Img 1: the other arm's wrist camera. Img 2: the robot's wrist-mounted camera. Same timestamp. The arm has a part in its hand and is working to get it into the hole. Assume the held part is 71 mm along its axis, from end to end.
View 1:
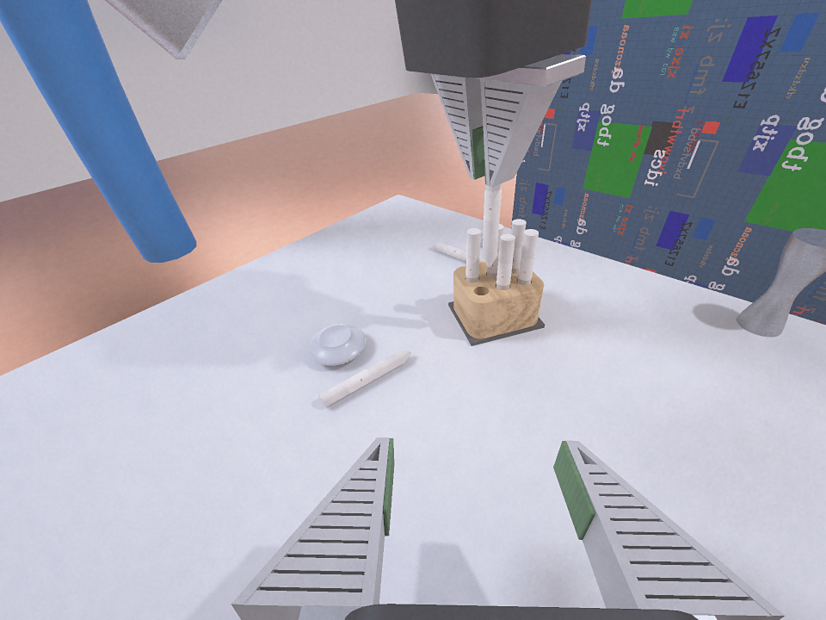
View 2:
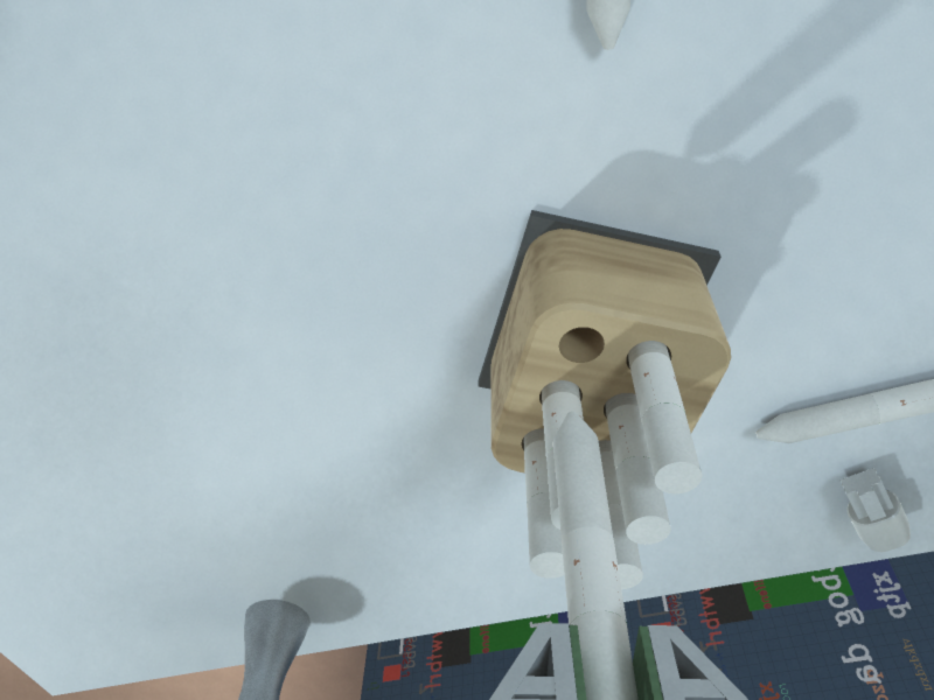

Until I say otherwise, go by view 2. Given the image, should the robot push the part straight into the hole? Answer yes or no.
No. Move the part 0.43 cm right and 0.19 cm closer to the camera. Then slide it straight in.
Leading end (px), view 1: [489, 266]
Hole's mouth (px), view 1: [481, 290]
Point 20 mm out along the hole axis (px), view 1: [482, 267]
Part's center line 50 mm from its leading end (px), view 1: [492, 194]
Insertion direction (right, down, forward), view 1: [0.08, 0.76, 0.65]
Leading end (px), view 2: [572, 415]
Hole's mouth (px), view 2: [581, 345]
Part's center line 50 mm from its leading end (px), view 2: [595, 609]
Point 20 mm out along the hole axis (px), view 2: [589, 400]
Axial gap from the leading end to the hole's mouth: 2.21 cm
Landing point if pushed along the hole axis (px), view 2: [564, 353]
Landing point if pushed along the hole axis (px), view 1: [487, 292]

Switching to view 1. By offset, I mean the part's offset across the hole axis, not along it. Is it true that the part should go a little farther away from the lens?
Yes

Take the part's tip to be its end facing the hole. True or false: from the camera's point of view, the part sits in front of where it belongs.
True
